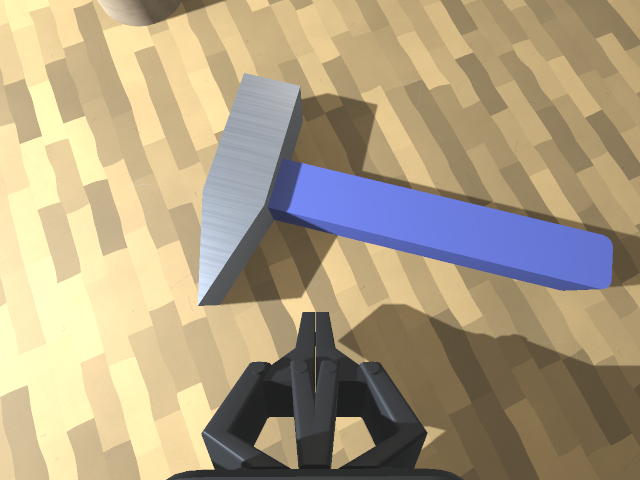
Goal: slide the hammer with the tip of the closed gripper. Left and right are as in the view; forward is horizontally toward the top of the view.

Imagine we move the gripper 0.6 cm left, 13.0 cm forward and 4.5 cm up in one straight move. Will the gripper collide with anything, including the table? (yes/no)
no
